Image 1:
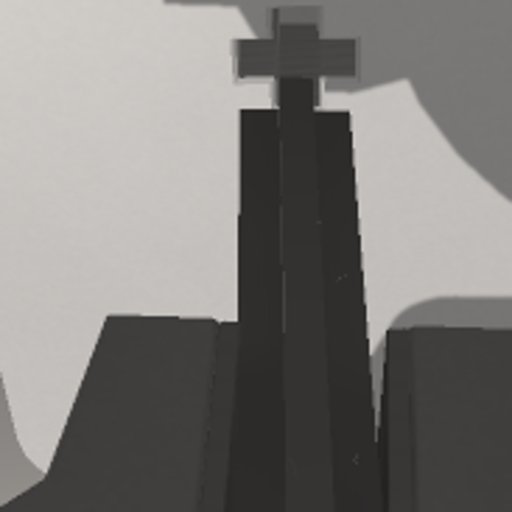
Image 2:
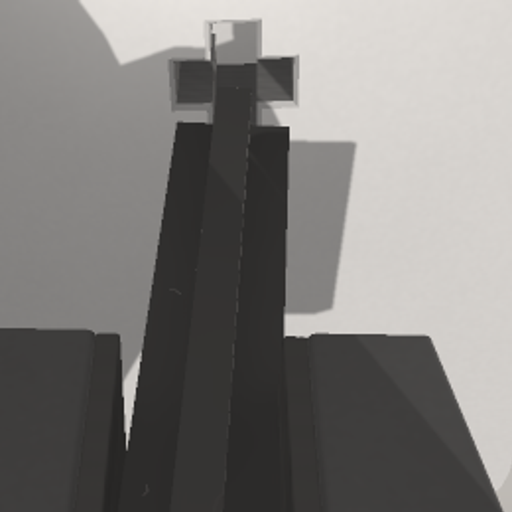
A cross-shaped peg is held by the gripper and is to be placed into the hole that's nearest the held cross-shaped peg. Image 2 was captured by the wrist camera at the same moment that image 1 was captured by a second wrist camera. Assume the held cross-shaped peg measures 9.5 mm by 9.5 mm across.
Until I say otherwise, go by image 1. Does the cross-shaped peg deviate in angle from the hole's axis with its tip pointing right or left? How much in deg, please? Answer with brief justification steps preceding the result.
Tip at (294, 123)
30 mm back along its center line: (303, 368)
If it were straight, that would be at (288, 375)
The difference has a component of 14.7 px right
At about 13.94 px/mm, that's 14.7 / 13.94 = 1.1 mm
Its rear end leans asin(1.1 / 30) = 2° that way, so its tip points left
So: left, 2°
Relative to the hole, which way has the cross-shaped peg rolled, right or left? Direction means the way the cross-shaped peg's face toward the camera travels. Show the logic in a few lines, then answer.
Across its tip, its midline runs from (239, 122) to (349, 123)
Matched to the hole, that would run from (240, 125) to (349, 121)
So it's rolled about 3° right
So: right
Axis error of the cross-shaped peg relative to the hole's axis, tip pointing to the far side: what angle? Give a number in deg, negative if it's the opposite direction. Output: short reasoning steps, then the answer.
If it were straight, the cross-shaped peg would be seen about 37° from end-on
It's seen about 36° from end-on
Its rear end leans 37 - 36 = 1° to the near side, so its tip points to the far side
So: 1
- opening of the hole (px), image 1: (296, 61)
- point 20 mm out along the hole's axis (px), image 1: (292, 202)
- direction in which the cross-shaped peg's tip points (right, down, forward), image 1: [-0.07, -0.67, 0.73]
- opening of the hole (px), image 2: (233, 83)
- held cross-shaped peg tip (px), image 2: (232, 139)
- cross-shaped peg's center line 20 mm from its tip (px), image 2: (218, 292)
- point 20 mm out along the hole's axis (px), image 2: (230, 212)
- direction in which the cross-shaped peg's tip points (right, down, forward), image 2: [0.08, -0.76, 0.64]
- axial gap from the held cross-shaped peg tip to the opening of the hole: 9.4 mm
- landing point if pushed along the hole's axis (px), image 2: (233, 83)
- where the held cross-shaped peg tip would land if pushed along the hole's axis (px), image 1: (296, 61)
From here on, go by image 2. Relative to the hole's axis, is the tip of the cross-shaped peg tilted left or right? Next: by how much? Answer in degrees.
right, 2°
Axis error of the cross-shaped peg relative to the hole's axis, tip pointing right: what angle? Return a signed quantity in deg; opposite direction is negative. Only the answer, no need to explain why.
2
